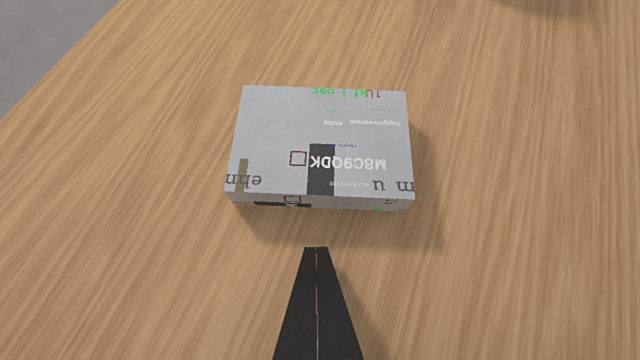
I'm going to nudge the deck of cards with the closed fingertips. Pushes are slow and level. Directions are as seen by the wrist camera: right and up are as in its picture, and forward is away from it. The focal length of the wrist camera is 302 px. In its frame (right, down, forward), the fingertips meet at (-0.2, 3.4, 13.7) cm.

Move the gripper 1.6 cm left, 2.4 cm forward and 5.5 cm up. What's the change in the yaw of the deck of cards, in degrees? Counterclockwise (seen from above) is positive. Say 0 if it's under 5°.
-30

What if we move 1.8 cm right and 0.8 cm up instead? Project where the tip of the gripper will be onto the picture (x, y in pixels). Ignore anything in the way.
(355, 238)

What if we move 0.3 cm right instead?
(322, 254)

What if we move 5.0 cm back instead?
(313, 297)
